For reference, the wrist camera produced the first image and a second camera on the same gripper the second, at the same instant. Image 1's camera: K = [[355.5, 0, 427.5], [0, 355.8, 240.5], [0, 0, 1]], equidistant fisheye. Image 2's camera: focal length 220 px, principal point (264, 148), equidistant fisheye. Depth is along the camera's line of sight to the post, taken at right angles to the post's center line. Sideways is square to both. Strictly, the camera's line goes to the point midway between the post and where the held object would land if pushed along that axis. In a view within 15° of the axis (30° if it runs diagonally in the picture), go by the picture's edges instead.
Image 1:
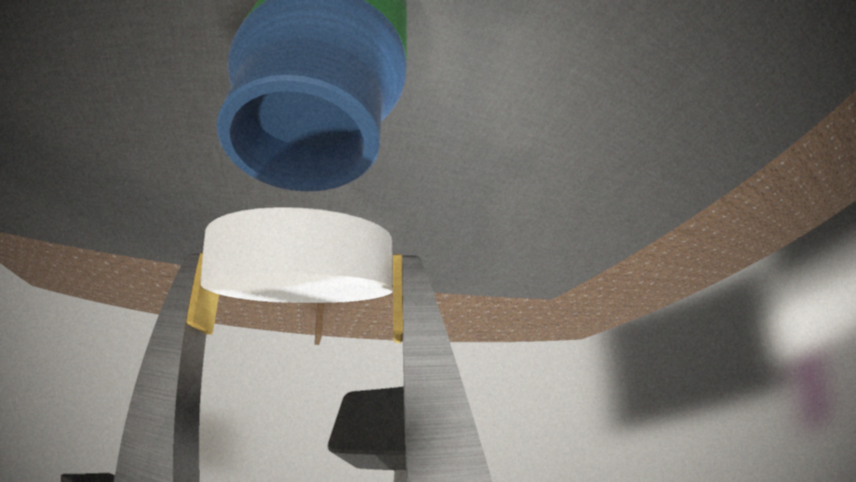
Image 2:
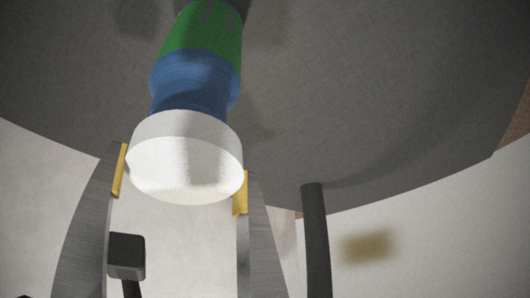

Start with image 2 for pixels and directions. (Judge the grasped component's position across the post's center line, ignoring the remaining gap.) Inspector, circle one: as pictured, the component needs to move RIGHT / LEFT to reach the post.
Left

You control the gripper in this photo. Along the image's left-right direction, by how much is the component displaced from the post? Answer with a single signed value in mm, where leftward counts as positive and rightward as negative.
-1.7 mm

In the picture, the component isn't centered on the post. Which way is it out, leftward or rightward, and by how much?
Rightward, 1.7 mm

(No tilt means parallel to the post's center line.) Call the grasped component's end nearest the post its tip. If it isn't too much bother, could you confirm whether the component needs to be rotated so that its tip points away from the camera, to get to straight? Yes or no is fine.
No

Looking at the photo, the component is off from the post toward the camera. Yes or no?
Yes
